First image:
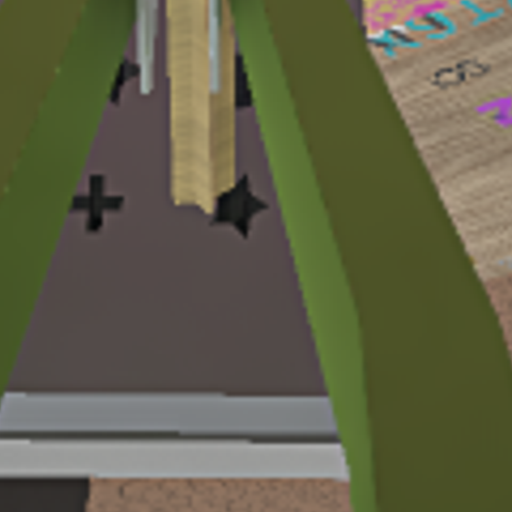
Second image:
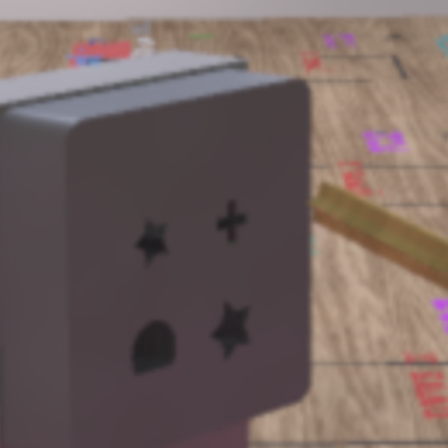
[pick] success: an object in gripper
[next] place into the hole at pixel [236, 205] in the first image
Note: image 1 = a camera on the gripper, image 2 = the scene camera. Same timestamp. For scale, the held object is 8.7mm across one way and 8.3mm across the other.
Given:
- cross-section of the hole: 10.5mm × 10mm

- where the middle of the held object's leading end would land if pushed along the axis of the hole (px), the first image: (197, 288)
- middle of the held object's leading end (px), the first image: (201, 188)
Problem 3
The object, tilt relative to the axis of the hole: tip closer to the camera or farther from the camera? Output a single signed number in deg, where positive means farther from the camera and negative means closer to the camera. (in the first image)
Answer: -16
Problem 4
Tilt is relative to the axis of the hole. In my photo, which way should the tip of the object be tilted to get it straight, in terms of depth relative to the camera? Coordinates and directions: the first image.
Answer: Away from the camera
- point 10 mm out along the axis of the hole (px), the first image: (238, 180)
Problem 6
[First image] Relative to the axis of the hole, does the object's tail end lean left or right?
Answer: left
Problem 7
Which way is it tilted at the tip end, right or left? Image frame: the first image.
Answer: right
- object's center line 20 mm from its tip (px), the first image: (199, 85)
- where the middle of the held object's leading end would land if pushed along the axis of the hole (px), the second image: (173, 173)
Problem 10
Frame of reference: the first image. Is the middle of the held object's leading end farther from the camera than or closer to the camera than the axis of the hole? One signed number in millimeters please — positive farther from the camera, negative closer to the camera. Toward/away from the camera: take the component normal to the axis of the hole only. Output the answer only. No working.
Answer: -13.2
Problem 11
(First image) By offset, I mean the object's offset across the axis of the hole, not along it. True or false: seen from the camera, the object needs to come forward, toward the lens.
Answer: False
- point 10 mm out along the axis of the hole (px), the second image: (189, 248)
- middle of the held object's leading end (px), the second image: (321, 199)
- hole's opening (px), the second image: (152, 241)
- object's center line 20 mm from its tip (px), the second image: (402, 240)
